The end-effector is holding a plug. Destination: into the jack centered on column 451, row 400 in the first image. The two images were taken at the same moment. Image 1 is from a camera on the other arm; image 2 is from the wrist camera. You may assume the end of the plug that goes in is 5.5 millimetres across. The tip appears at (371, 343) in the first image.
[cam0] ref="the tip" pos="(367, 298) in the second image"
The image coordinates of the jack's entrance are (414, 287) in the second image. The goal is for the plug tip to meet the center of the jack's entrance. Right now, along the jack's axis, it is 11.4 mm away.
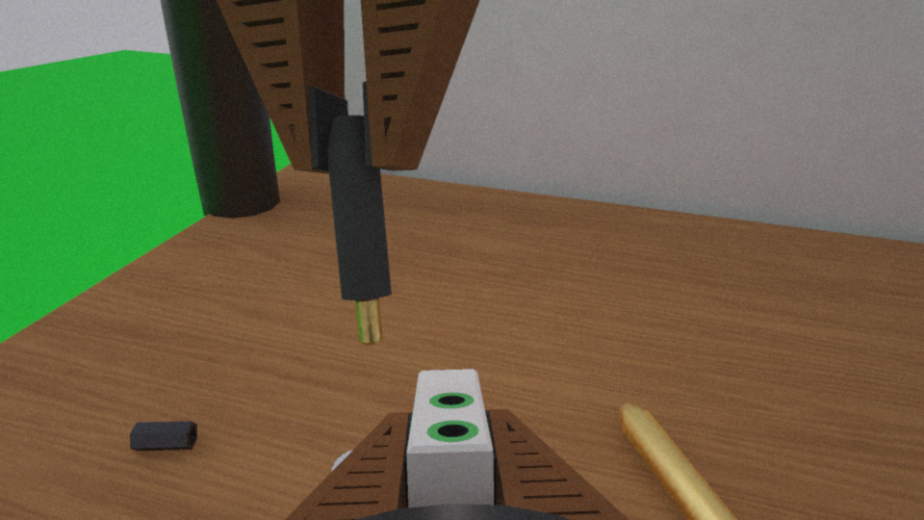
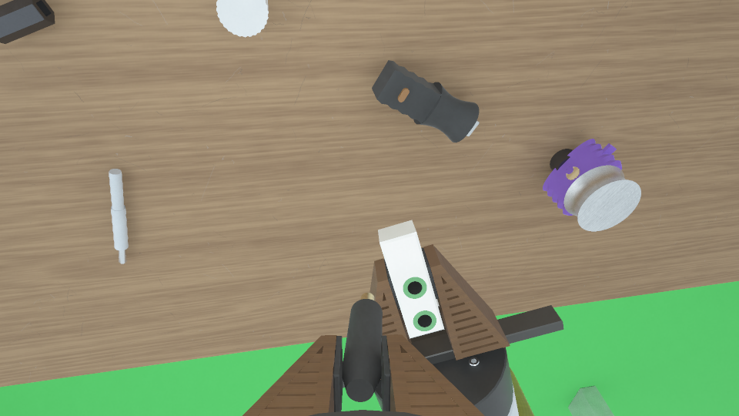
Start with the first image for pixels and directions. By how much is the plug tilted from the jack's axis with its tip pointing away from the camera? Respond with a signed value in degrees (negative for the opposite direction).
-1
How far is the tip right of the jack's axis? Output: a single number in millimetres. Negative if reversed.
-17.5
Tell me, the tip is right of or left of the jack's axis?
Left
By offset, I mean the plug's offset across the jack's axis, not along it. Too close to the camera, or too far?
Too far.
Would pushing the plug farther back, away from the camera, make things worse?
Yes
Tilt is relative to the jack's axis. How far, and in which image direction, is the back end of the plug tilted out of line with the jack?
3° to the left
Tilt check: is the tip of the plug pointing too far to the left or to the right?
right
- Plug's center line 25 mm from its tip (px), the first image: (360, 234)
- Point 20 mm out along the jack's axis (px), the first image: (449, 310)
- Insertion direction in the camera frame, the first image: [0.02, 0.99, 0.10]
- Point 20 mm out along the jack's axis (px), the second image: (421, 313)
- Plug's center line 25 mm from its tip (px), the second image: (364, 335)
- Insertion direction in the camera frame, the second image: [-0.01, -0.28, 0.96]
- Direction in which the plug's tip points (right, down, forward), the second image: [0.05, -0.28, 0.96]
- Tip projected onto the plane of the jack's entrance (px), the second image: (367, 284)
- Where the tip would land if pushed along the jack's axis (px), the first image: (373, 391)
